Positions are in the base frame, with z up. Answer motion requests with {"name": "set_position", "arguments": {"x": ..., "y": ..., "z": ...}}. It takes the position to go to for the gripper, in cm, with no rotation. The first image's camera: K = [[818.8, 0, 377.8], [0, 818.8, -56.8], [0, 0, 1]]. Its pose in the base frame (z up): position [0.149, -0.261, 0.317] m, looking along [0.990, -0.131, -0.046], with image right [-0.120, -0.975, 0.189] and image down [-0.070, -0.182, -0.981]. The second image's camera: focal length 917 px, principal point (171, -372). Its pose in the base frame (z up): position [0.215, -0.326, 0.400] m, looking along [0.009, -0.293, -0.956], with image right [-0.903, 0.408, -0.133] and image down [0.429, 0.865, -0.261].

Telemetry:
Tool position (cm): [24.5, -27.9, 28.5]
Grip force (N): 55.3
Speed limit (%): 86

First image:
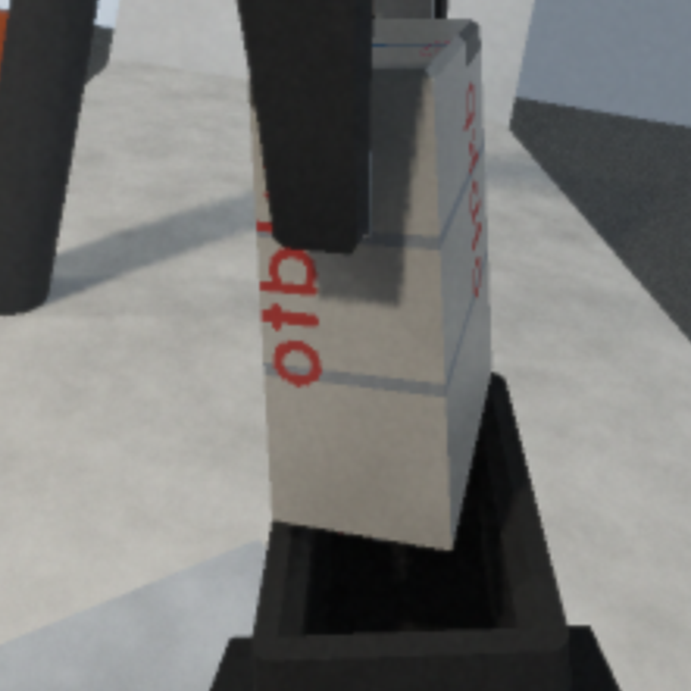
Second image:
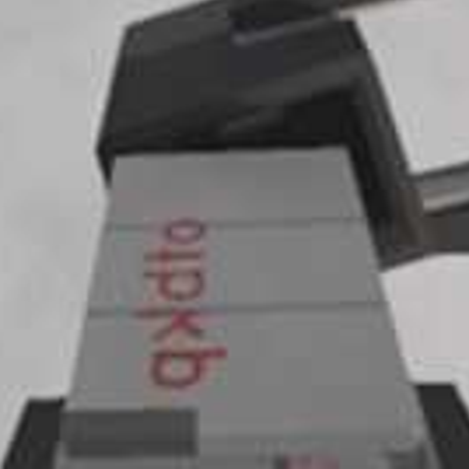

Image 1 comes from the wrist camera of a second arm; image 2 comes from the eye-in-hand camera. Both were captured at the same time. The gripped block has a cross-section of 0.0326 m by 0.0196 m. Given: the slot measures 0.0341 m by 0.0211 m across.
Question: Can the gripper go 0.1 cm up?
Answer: {"name": "set_position", "arguments": {"x": 24.5, "y": -27.9, "z": 28.6}}
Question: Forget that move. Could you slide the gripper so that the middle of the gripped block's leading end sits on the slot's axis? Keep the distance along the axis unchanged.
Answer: {"name": "set_position", "arguments": {"x": 24.0, "y": -27.9, "z": 28.5}}
